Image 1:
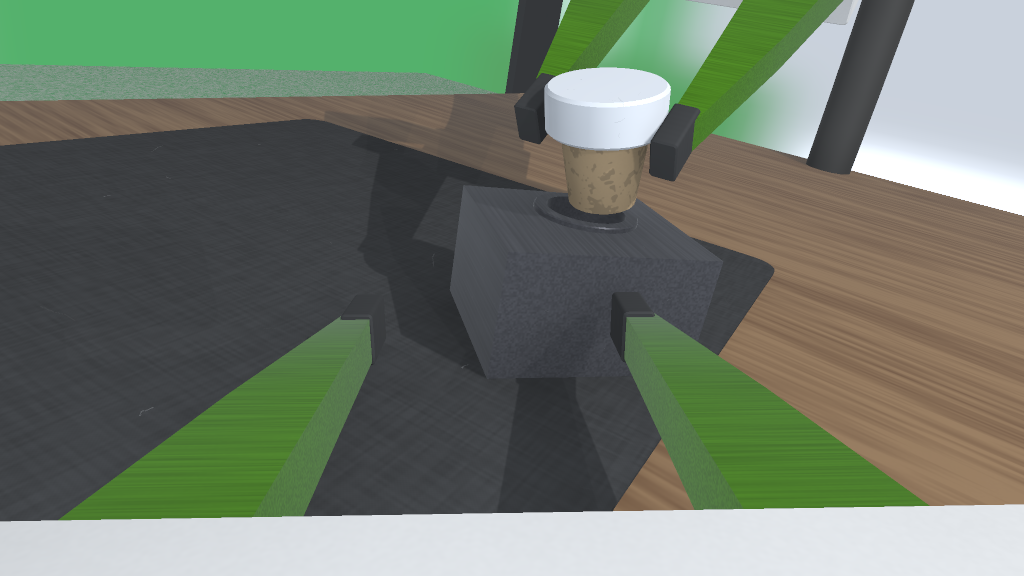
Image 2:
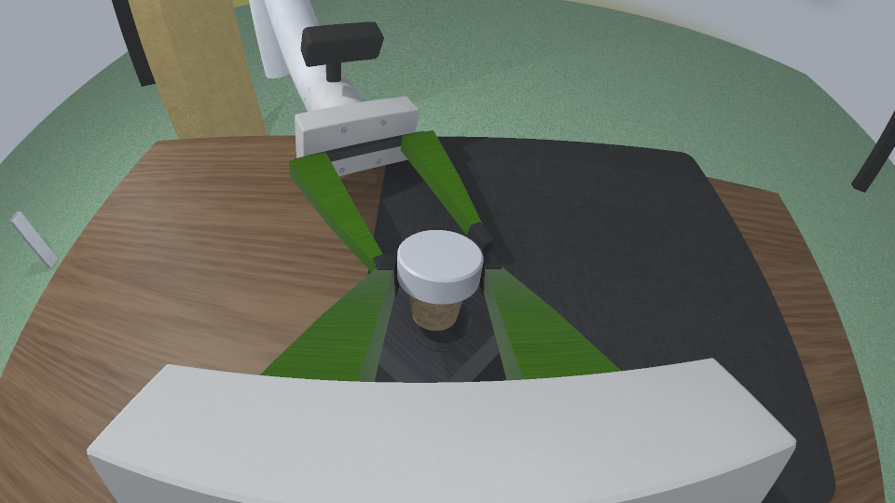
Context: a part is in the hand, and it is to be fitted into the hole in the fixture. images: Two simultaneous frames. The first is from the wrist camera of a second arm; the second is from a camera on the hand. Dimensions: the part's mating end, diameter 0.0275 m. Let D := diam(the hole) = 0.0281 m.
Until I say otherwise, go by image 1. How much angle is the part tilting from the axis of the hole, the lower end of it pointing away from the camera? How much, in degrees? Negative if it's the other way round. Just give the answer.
+11.3

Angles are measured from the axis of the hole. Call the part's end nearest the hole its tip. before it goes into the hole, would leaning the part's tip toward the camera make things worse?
no

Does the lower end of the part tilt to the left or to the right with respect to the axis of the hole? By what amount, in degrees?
9.2 degrees right

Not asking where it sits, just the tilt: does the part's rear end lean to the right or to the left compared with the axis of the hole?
left

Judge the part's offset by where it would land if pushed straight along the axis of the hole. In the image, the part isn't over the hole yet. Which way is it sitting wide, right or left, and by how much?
Right, 5 mm

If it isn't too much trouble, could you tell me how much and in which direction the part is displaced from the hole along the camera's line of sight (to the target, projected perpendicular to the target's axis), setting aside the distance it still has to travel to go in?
1 mm toward the camera

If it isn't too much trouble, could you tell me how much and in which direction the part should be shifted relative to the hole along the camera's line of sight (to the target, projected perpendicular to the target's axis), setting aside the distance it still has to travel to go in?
1 mm away from the camera
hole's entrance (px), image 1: (586, 209)
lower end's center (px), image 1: (601, 199)
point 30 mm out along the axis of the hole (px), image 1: (604, 122)
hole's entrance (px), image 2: (444, 319)
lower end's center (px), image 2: (434, 314)
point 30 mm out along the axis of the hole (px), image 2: (444, 286)
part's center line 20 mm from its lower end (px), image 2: (437, 284)
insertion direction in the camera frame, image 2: [-0.01, 0.64, 0.77]
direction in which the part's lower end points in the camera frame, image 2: [-0.09, 0.81, 0.59]
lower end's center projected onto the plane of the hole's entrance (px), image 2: (434, 319)
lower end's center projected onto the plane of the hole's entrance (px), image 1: (598, 213)
